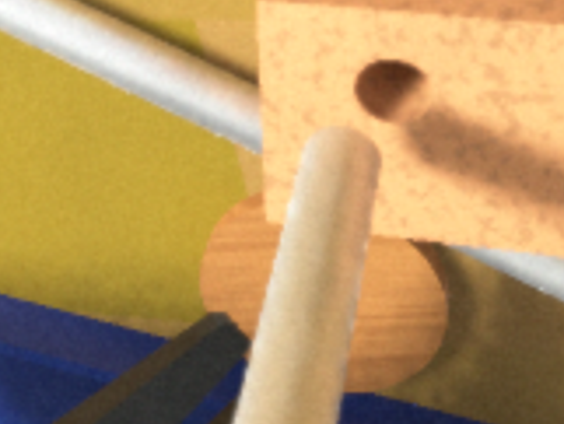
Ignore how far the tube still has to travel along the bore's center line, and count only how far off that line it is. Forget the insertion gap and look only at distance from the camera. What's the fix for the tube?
Move it toward the camera.

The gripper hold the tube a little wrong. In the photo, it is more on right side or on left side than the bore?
Left side

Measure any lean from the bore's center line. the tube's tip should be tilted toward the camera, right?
yes

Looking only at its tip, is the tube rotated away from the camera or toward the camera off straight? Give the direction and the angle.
Away from the camera, 4°

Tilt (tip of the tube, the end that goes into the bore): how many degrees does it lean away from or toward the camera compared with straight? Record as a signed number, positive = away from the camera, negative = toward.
4°
